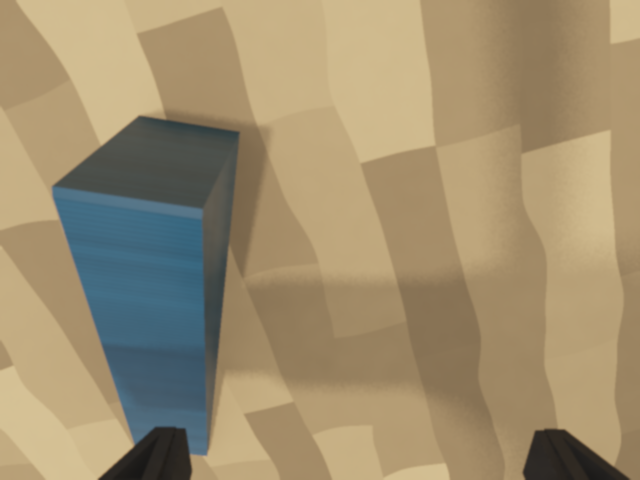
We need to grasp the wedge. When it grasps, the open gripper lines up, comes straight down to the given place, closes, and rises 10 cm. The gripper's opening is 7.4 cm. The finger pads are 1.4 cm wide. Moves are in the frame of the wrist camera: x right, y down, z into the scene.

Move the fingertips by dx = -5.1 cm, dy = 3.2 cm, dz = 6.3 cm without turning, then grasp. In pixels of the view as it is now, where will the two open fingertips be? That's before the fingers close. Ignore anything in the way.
(88, 466) and (304, 467)

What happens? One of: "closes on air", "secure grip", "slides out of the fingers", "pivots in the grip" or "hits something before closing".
closes on air
